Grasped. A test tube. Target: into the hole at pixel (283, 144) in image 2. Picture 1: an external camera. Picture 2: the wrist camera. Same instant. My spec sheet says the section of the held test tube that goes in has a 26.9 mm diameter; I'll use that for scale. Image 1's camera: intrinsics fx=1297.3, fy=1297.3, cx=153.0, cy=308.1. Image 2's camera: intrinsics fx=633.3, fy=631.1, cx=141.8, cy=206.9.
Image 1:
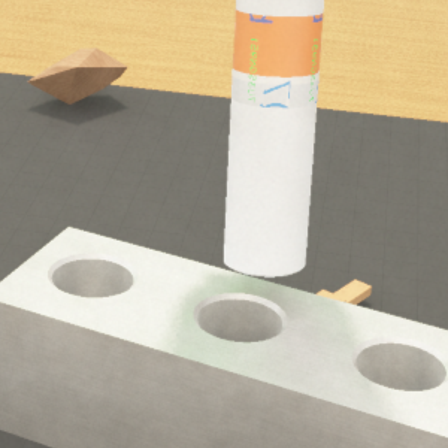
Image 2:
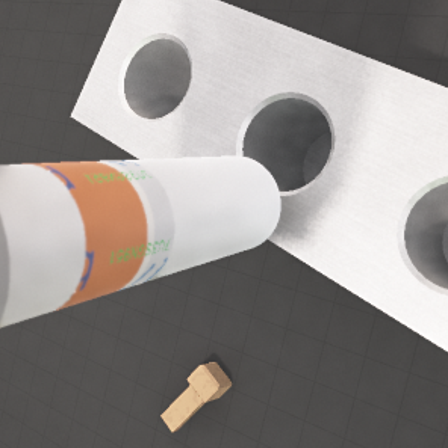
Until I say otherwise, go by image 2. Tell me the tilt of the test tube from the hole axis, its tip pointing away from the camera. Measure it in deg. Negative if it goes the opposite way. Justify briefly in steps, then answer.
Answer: Tip at (237, 203)
50 mm back along its center line: (135, 220)
If it were straight, that would be at (132, 182)
The difference has a component of 11.5 px toward the camera
At about 3.64 px/mm, that's 11.5 / 3.64 = 3.2 mm
Its rear end leans asin(3.2 / 50) = 4° that way, so its tip points away from the camera
Answer: 4
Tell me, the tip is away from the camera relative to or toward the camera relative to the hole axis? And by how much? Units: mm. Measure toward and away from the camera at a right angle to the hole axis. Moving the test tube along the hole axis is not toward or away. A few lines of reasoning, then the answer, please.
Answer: Image 2: tip at (237, 203), hole at (283, 144)
Image 1: tip at (264, 264), hole at (240, 317)
Let g be the gap along the axis, d the offset away from image 2's camera, and s the offset downward in image 2
s ≈ 19.9 mm
In image 2 it looks 5.0 mm out along the axis: 0.43 g + 0.89 d - 0.11 s = 5.0
In image 1 it looks 18.1 mm out along the axis: 0.86 g - 0.07 d + 0.51 s = 18.1
Solving: g = 9.5 mm, d = 3.5 mm
Answer: away, 3.5 mm
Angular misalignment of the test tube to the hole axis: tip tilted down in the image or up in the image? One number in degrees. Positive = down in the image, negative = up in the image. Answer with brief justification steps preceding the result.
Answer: Tip at (237, 203)
50 mm back along its center line: (135, 220)
If it were straight, that would be at (132, 182)
The difference has a component of 35.3 px down in the image
At about 4.5 px/mm, that's 35.3 / 4.5 = 7.8 mm
Its rear end leans asin(7.8 / 50) = 9° that way, so its tip points up in the image
Answer: -9
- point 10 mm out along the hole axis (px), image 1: (242, 290)
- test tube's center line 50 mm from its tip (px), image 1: (273, 115)
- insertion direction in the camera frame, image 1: [-0.05, 0.86, 0.51]
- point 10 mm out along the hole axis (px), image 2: (268, 138)
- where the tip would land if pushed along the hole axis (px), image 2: (252, 205)
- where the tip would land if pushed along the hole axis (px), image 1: (261, 289)
